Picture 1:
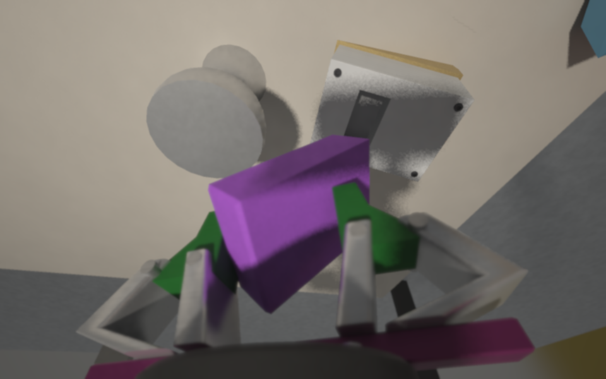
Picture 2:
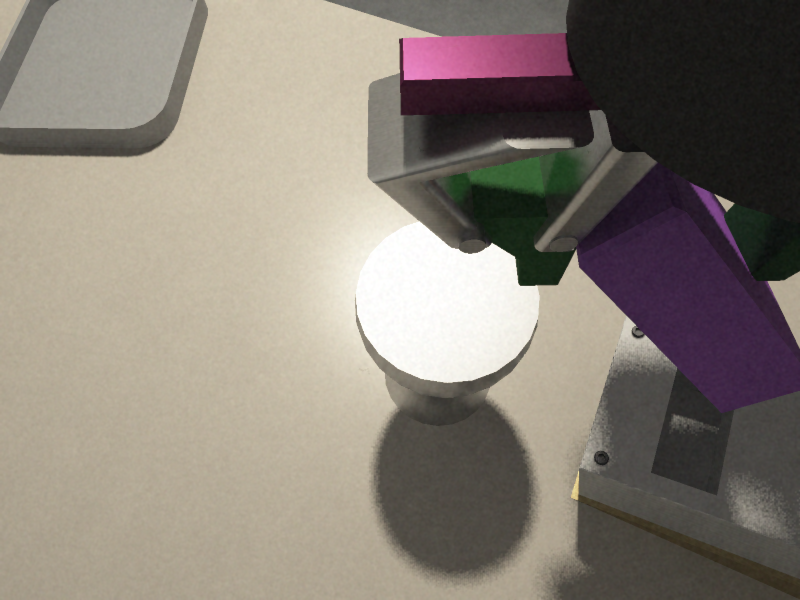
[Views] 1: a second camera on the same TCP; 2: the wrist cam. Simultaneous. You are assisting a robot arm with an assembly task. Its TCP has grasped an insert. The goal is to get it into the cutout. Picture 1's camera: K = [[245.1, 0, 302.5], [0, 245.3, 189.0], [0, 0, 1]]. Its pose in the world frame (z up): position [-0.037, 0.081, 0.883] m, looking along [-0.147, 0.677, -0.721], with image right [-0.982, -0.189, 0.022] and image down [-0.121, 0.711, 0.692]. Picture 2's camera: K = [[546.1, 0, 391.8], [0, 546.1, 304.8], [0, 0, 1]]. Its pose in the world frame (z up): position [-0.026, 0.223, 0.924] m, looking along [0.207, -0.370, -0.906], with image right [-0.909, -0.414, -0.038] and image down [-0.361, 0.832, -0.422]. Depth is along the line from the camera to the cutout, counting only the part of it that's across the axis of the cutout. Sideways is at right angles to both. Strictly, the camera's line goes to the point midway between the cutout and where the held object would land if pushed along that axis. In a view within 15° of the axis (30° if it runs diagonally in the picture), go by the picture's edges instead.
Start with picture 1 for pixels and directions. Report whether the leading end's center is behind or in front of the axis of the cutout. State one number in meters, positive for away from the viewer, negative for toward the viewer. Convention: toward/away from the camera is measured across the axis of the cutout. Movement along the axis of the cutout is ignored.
-0.0026
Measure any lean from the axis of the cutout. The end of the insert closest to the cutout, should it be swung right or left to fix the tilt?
It should be swung left.
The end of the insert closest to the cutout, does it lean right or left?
It leans right.
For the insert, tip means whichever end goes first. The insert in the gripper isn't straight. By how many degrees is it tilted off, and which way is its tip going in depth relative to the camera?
7°, tip away from the camera
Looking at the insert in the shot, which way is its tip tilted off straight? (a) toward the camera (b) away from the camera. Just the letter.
b
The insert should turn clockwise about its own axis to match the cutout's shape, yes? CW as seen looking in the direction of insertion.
yes
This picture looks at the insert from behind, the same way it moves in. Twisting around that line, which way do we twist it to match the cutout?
Clockwise.
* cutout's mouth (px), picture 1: (362, 126)
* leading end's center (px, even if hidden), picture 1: (353, 182)
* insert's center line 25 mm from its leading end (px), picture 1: (313, 206)
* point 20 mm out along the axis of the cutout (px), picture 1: (360, 142)
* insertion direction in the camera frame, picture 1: [0.23, -0.64, 0.73]
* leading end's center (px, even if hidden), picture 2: (739, 326)
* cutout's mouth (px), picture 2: (697, 421)
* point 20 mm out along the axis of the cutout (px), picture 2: (710, 399)
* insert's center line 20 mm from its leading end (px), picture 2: (700, 278)
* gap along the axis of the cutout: 0.0594 m
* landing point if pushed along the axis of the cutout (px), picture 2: (693, 413)
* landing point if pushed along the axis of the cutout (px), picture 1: (361, 122)
